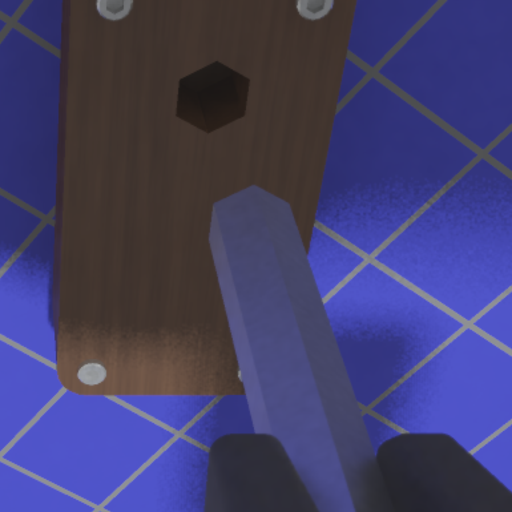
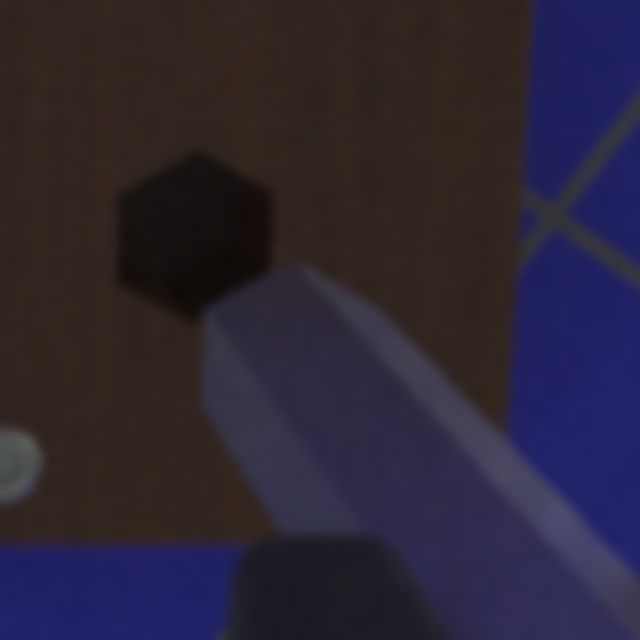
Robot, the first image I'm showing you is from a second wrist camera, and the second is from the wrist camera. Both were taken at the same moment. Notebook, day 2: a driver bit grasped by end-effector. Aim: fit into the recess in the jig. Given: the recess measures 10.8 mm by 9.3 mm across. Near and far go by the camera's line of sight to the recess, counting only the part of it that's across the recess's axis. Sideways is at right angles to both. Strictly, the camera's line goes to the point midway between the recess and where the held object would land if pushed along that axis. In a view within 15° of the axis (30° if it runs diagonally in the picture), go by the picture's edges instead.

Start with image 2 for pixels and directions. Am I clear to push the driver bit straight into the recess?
Yes. It's lined up and straight, so slide it straight in.
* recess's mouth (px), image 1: (212, 97)
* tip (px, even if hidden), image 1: (247, 218)
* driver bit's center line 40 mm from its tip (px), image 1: (318, 463)
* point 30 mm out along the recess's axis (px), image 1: (249, 222)
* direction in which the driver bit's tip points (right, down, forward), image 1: [0.00, -0.63, 0.78]
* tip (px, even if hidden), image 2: (287, 354)
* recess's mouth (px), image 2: (195, 238)
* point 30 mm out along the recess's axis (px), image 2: (290, 360)
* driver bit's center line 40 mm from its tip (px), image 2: (493, 617)
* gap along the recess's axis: 0.0291 m
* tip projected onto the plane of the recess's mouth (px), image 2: (195, 236)
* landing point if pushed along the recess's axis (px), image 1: (212, 98)
